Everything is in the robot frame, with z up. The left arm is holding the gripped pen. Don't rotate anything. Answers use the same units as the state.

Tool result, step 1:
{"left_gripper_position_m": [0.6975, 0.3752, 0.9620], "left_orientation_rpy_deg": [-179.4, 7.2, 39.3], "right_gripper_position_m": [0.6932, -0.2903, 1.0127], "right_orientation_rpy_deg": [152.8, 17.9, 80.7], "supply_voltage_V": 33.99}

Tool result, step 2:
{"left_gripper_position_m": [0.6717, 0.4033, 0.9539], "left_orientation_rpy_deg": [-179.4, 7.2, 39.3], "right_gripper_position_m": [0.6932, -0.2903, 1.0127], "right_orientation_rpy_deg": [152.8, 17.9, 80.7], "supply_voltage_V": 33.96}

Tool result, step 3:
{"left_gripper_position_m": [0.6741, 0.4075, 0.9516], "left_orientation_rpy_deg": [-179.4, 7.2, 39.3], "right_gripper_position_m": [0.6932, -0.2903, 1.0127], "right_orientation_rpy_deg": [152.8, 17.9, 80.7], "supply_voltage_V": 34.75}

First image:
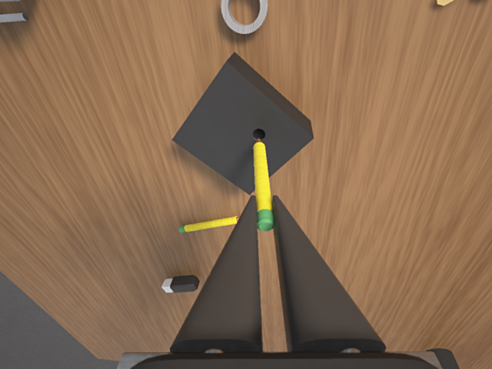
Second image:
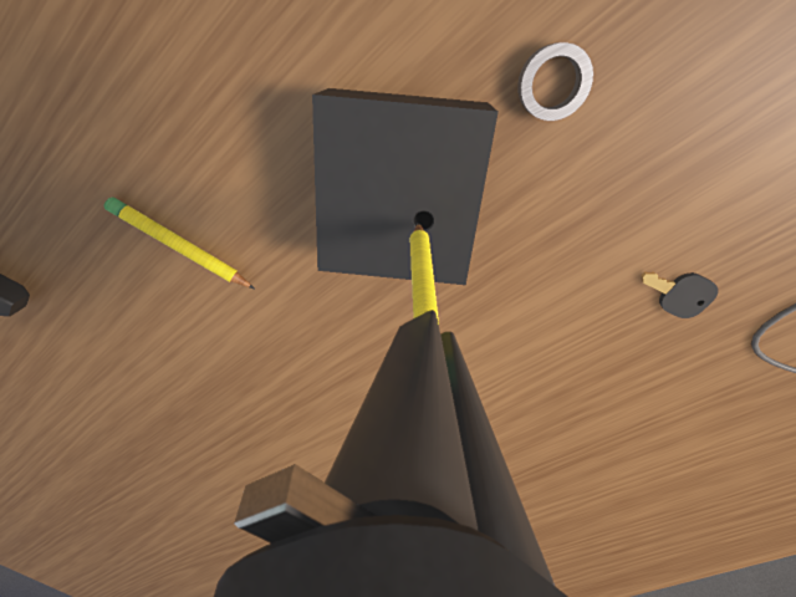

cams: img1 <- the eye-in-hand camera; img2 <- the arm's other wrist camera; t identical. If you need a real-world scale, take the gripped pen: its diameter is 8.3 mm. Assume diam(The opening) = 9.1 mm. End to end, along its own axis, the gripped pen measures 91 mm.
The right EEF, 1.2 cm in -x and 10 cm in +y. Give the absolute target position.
[0.6812, -0.1903, 1.0127]

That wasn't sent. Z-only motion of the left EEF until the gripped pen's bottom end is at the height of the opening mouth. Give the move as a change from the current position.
[0.0000, 0.0000, -0.0002]
